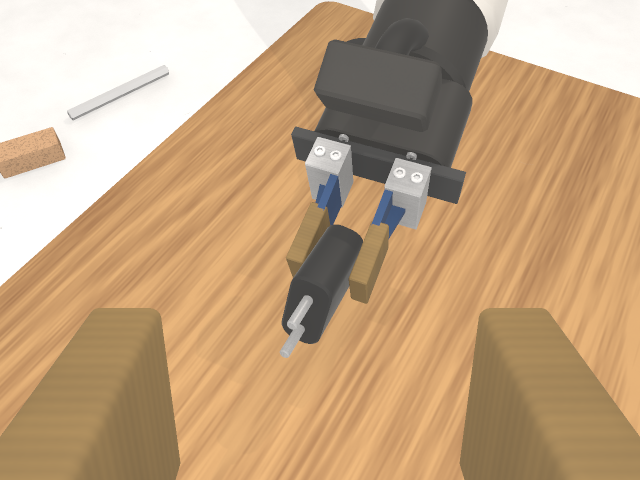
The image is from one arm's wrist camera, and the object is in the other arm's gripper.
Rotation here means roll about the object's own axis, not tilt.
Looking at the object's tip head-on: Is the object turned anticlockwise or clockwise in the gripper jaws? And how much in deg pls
Clockwise, 7.6 degrees
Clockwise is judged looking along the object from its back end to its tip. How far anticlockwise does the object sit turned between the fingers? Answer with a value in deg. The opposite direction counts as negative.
+7.6
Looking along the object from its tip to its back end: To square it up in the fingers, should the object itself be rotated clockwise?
No
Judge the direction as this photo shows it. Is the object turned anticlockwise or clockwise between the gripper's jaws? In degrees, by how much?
Clockwise, 7.6 degrees
